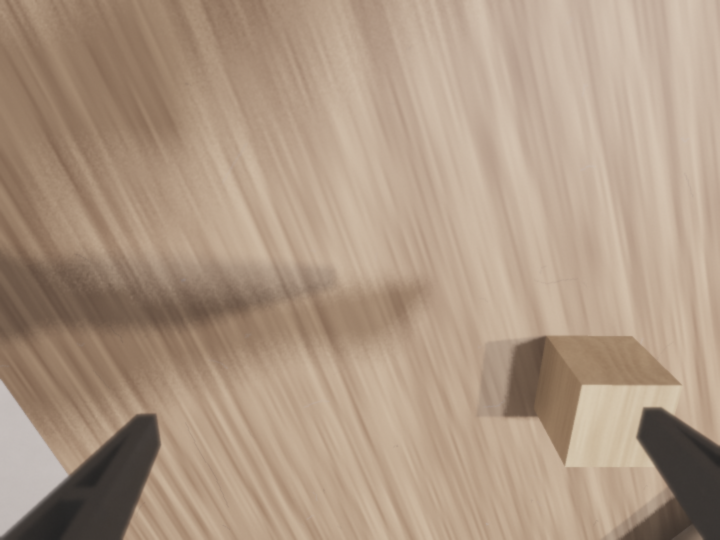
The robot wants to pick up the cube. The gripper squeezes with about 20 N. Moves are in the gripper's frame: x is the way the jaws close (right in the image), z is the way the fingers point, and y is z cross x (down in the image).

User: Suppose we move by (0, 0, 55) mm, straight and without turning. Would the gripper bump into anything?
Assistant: No.

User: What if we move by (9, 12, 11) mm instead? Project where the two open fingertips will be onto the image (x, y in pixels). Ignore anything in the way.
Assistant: (230, 443) and (646, 437)

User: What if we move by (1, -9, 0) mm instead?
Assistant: (156, 384) and (654, 379)

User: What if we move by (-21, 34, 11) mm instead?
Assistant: (99, 526) and (490, 519)
